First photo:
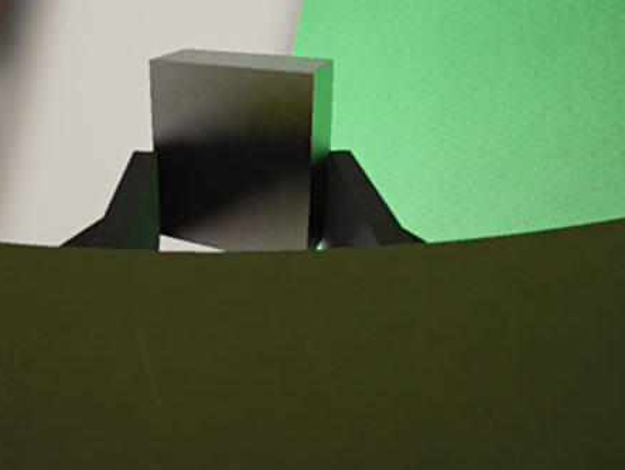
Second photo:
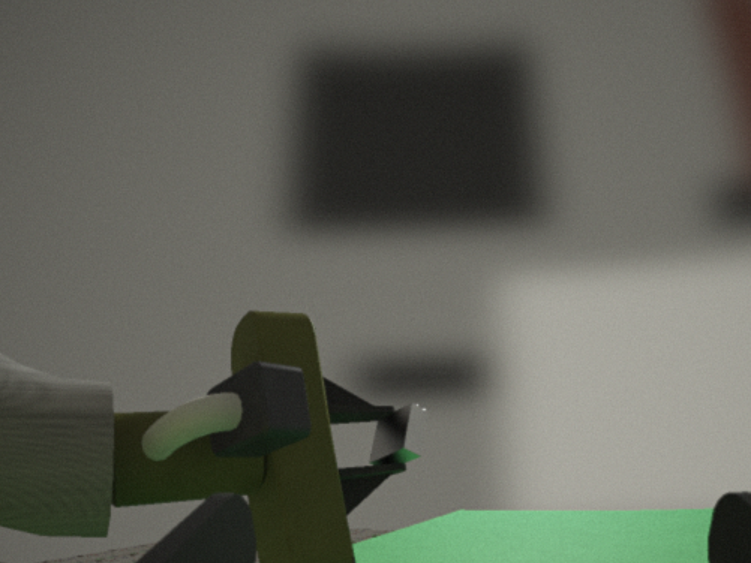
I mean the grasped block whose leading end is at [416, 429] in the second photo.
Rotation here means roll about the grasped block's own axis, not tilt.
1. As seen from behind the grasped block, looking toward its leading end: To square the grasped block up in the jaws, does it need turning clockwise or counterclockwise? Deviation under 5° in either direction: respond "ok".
clockwise
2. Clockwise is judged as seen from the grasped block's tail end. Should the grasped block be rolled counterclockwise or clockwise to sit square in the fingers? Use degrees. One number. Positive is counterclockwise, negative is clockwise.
-26
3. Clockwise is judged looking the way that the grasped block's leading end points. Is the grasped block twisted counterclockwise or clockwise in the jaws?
counterclockwise
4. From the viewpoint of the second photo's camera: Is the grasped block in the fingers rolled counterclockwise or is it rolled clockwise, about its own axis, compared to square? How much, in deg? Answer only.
clockwise, 26°
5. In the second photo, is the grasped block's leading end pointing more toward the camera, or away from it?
toward
